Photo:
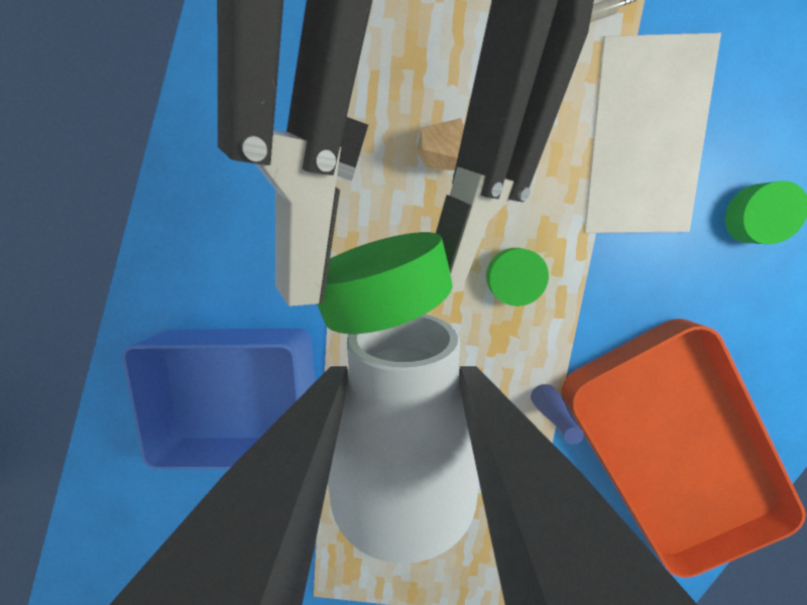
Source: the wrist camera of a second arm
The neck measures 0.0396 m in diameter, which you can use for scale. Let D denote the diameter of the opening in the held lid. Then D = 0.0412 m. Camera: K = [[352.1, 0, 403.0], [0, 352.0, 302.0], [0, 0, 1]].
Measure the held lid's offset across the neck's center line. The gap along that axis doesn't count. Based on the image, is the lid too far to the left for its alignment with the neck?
Yes
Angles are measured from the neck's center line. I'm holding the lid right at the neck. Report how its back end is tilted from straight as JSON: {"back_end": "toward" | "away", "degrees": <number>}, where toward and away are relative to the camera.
{"back_end": "away", "degrees": 2}
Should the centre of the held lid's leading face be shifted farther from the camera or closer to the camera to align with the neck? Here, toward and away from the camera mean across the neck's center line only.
Closer
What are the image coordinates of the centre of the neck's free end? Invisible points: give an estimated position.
[403, 335]
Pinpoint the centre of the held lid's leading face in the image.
[388, 300]
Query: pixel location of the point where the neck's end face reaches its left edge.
[349, 336]
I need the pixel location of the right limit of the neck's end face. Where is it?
[457, 335]
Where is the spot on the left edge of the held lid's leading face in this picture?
[326, 316]
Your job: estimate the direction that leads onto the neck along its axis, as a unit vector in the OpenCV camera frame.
[0.00, 0.91, 0.42]
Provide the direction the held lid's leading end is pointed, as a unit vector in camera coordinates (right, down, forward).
[0.27, 0.89, 0.37]
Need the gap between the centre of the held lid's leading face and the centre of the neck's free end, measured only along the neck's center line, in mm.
12.5 mm
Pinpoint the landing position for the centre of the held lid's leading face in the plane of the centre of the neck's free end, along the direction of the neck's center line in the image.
[388, 331]
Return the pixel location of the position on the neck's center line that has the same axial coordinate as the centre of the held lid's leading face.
[403, 303]
